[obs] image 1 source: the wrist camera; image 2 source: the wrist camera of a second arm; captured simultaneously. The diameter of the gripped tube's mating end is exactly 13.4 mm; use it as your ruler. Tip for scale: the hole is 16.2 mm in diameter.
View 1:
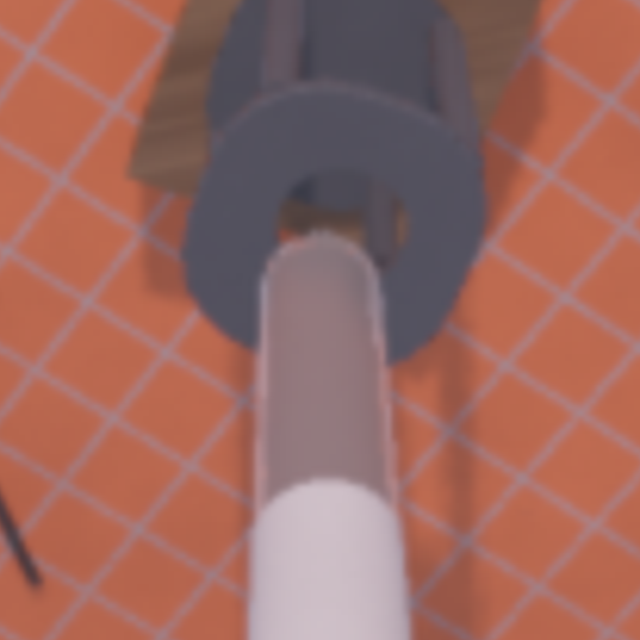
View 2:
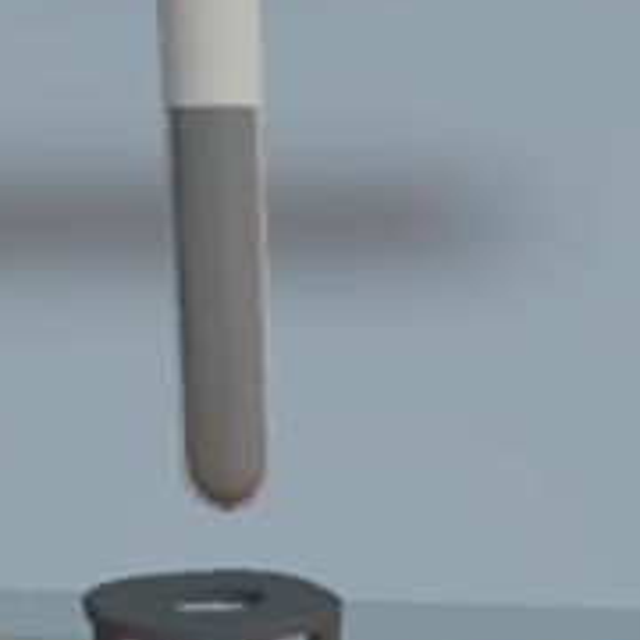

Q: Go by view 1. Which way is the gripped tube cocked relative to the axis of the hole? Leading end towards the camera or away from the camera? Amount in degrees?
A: 0°
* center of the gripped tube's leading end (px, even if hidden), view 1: (320, 266)
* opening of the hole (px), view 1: (342, 229)
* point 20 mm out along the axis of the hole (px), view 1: (342, 307)
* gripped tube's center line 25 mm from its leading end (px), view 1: (322, 378)
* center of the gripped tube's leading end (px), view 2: (228, 510)
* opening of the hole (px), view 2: (210, 597)
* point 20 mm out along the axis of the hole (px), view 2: (207, 457)
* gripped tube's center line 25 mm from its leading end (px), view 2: (221, 330)
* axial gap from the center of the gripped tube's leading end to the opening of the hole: 12 mm
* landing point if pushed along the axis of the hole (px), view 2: (230, 596)
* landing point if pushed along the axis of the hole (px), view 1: (320, 219)
